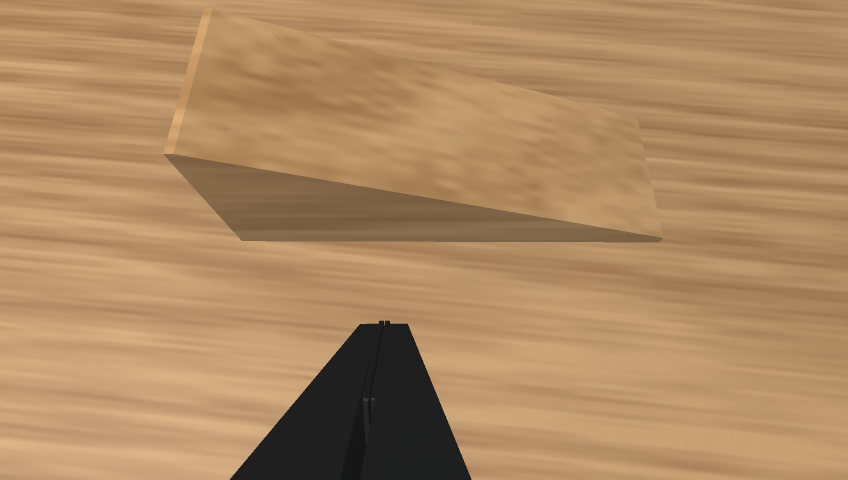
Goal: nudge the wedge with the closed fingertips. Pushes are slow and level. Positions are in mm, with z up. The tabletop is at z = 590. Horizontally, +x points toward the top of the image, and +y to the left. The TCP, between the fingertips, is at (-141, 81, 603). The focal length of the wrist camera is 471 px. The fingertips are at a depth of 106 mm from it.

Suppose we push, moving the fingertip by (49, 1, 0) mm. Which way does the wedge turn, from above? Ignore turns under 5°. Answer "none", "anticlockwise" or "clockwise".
none
